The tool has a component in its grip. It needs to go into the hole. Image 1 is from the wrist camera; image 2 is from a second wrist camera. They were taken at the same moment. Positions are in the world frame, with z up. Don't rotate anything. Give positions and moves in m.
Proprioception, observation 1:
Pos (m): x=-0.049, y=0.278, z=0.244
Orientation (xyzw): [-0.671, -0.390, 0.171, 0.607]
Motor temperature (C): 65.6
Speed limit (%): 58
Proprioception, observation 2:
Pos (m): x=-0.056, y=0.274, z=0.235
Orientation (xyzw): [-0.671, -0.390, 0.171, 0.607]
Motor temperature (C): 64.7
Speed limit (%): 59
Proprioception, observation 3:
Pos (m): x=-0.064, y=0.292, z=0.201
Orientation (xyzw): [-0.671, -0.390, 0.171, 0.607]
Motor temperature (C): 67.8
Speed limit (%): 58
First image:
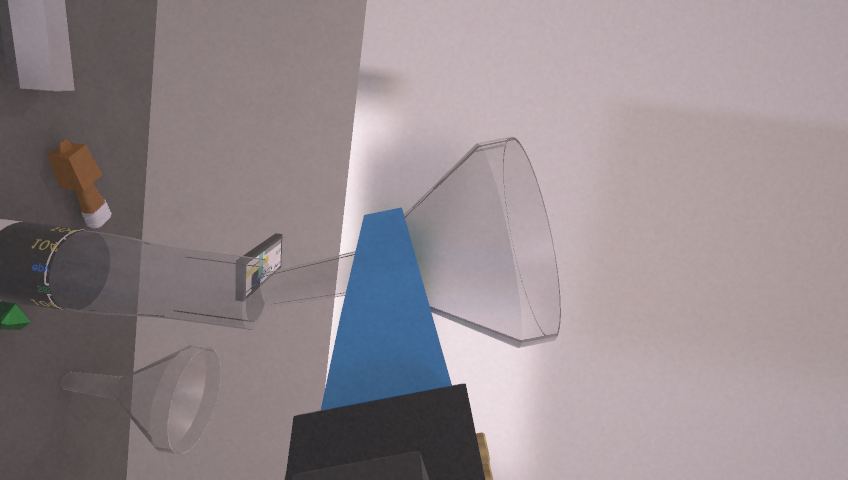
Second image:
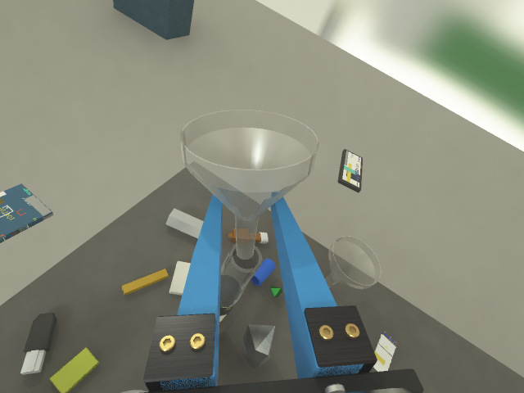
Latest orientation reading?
[-0.671, -0.390, 0.171, 0.607]

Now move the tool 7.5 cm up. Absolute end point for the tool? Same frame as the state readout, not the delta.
x=-0.064, y=0.292, z=0.276

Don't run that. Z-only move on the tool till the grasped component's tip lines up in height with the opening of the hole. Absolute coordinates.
x=-0.064, y=0.292, z=0.198
